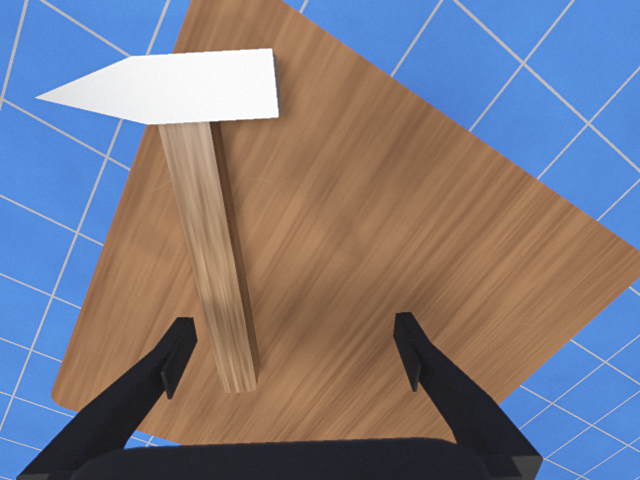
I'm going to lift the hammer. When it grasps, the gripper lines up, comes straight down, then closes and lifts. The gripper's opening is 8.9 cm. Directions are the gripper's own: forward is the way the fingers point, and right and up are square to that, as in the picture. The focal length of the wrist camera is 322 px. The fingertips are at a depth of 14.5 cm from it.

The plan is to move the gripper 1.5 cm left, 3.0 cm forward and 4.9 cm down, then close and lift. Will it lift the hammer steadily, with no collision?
No
